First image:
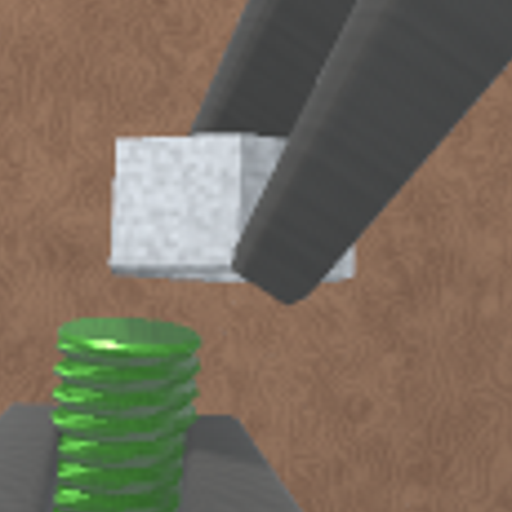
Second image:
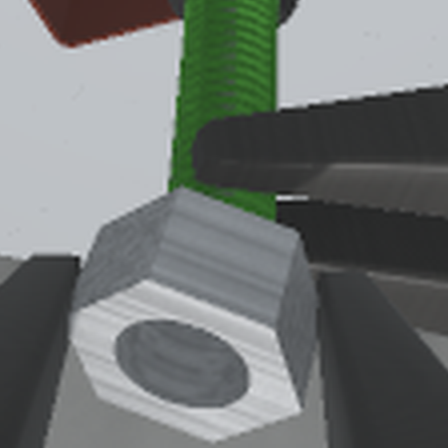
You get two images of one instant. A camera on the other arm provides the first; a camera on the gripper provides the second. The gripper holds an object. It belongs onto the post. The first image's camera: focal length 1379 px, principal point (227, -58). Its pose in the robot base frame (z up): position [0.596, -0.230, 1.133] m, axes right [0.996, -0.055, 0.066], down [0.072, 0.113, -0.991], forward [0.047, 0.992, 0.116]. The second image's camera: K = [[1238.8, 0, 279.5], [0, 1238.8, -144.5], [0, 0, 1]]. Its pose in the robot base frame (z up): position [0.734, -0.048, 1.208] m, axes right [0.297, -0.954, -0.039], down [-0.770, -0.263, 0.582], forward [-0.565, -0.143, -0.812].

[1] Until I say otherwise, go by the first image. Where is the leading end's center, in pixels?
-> (227, 276)

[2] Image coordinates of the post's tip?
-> (130, 330)

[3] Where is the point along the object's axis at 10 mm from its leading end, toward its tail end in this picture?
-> (230, 185)

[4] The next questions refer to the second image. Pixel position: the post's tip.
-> (217, 280)

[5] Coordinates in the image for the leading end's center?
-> (212, 268)

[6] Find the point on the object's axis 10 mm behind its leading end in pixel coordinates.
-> (190, 338)

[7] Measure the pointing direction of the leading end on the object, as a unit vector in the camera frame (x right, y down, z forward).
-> [0.21, -0.54, 0.81]

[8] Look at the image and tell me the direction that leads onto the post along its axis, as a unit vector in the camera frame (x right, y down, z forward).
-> [0.01, -0.59, 0.81]

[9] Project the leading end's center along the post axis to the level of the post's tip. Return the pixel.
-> (214, 229)

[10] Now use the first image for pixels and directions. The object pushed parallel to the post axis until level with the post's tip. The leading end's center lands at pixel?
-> (223, 330)

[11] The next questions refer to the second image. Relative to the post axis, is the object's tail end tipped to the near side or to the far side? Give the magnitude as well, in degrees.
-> Near side, 1 degree

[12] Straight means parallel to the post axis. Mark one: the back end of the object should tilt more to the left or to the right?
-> right

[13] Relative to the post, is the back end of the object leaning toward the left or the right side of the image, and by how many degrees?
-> Toward the left side, 12 degrees

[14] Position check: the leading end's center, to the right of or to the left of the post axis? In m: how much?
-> Left, 0.001 m

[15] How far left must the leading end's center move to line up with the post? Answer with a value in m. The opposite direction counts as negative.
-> -0.001

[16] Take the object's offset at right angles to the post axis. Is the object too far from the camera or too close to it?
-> Too close to the camera, by 11 mm.

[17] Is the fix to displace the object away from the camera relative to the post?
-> Yes
